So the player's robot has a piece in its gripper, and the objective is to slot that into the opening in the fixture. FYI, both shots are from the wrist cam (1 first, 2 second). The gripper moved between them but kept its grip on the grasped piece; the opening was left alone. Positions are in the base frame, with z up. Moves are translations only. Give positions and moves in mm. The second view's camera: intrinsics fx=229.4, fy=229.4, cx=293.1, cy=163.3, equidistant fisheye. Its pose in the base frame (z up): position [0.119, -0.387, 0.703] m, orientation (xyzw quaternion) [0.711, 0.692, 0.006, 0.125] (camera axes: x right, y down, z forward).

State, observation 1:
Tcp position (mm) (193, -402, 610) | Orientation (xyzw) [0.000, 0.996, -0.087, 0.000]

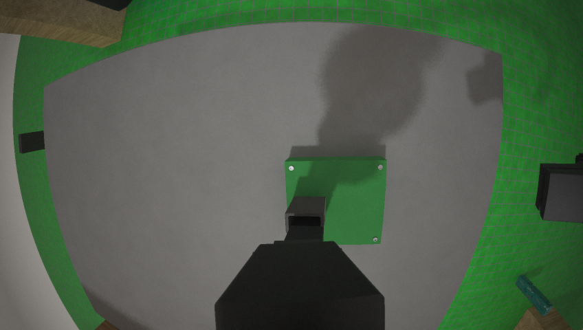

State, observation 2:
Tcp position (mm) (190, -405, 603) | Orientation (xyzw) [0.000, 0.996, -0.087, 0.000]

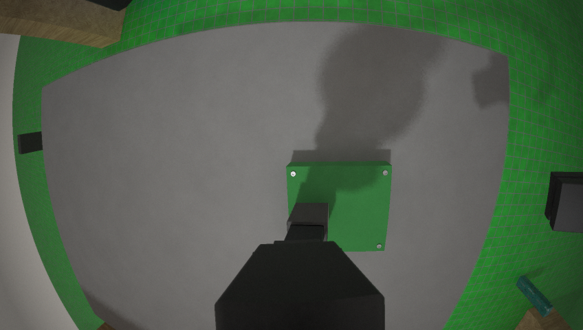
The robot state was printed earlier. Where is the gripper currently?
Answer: (190, -405, 603)

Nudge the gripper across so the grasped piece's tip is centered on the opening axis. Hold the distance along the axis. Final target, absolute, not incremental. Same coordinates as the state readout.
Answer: (190, -405, 603)

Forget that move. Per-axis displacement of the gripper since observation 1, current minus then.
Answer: (-3, -3, -7)

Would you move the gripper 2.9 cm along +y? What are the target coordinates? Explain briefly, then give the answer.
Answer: Now at (190, -405, 603)
Move by (0, 29, 0)
x: 190 + 0 = 190
y: -405 + 29 = -376
z: 603 + 0 = 603
So: (190, -376, 603)
